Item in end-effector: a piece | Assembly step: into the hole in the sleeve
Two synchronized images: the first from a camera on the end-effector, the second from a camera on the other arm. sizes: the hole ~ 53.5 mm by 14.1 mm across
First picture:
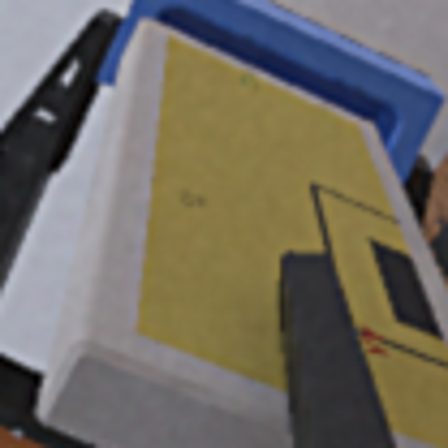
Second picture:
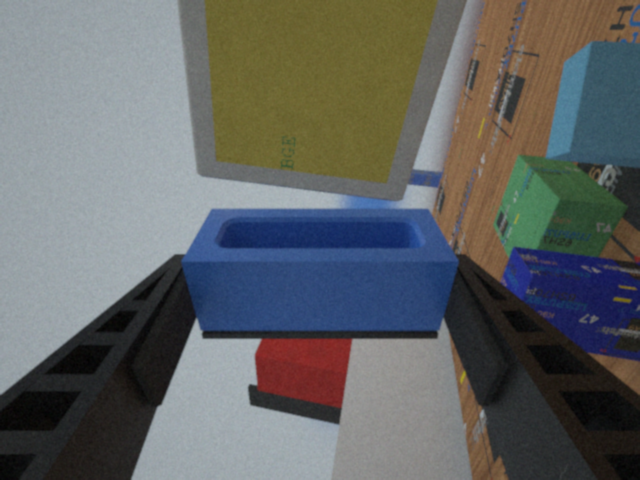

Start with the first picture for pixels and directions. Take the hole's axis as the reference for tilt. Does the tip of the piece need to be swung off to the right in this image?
Yes.
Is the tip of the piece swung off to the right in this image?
No.
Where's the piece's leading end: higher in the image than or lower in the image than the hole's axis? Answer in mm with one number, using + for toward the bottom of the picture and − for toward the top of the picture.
-1.9
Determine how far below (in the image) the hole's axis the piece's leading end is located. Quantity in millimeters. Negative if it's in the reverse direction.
-1.9
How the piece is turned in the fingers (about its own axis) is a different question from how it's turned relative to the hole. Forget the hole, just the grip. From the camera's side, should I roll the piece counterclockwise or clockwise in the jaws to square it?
counterclockwise
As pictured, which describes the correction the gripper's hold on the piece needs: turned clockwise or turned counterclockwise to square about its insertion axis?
It needs to be turned counterclockwise.
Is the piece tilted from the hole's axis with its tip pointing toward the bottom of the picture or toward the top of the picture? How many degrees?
8 degrees up
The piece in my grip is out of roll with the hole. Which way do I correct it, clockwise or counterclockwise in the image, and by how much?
Counterclockwise, by 2°.
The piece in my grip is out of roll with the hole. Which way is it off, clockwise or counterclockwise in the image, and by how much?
Clockwise, by 2°.
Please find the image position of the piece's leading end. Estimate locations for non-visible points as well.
(250, 94)
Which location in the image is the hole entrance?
(271, 90)
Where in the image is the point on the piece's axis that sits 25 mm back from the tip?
(257, 144)
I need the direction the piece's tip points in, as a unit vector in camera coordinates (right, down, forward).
[0.01, -0.25, 0.97]
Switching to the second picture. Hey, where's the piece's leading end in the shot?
(302, 180)
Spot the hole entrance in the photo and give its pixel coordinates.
(320, 231)
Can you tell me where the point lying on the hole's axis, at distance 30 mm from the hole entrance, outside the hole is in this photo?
(320, 118)
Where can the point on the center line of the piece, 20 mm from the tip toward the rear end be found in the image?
(310, 98)
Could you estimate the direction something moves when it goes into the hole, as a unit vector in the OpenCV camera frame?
[0.00, 0.84, 0.54]
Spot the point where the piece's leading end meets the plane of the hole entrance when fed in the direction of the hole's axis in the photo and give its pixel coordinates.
(303, 231)
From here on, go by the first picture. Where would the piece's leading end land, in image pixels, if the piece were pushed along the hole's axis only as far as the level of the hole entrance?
(252, 80)
